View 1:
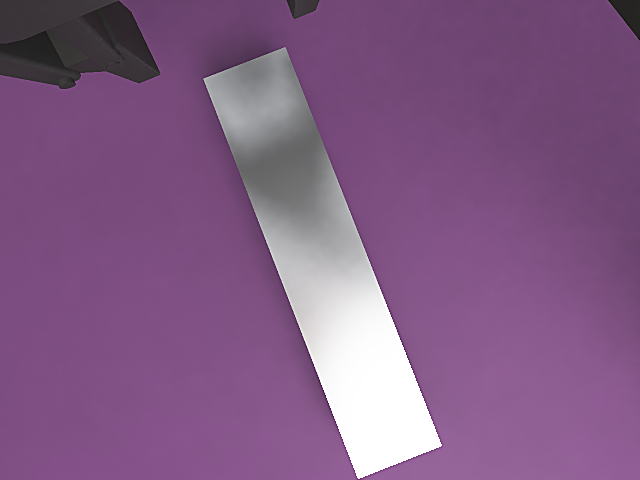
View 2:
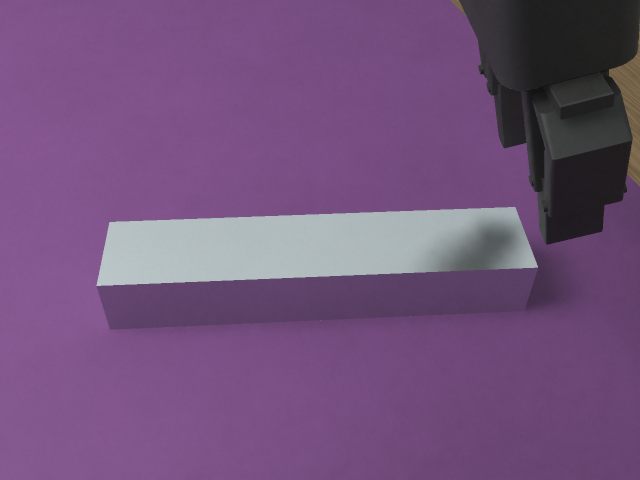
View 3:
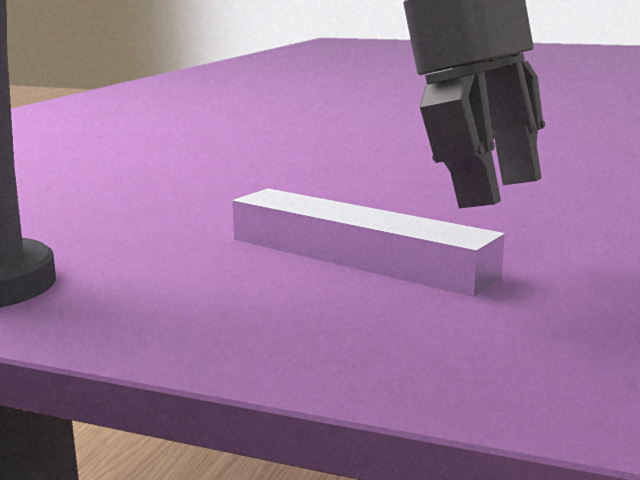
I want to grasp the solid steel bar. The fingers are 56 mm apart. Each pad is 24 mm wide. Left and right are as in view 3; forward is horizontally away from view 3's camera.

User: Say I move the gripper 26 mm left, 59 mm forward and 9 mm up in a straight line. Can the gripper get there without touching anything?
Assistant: Yes
